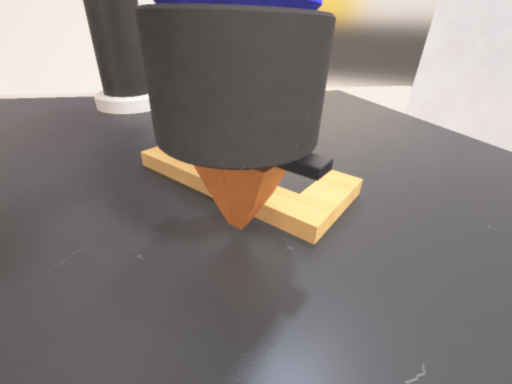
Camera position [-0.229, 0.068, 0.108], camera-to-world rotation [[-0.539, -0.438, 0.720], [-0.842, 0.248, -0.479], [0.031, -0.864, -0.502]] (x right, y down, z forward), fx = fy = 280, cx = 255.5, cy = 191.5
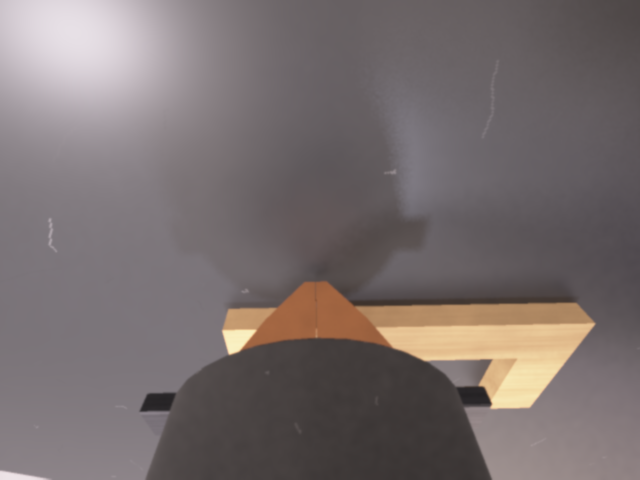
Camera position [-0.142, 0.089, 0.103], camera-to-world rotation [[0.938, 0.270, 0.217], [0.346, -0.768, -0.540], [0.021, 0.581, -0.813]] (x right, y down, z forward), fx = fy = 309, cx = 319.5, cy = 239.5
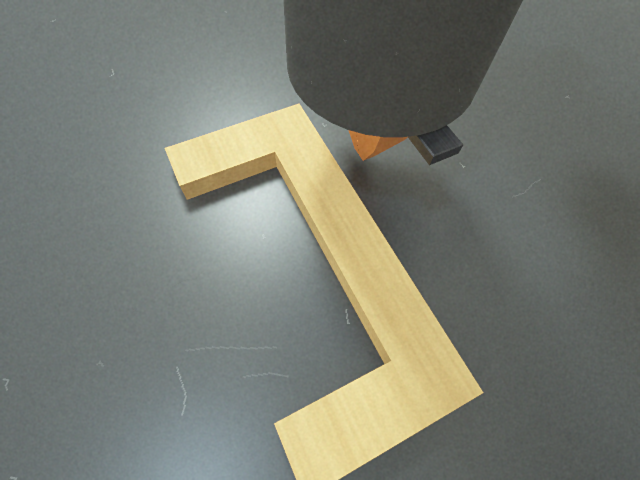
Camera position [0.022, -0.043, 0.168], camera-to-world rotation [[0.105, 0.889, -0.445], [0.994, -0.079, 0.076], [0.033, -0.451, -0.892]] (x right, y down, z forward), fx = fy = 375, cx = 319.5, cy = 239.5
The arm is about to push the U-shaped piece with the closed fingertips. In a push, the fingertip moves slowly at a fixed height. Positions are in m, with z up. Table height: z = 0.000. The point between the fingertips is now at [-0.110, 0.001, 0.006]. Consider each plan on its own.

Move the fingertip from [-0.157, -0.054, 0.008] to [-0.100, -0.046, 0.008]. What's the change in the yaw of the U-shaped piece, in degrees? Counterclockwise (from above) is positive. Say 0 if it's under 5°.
0

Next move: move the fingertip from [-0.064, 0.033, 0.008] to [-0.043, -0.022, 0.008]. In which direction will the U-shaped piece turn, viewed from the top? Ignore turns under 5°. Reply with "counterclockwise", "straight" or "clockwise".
clockwise

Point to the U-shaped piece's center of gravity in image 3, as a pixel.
[322, 249]
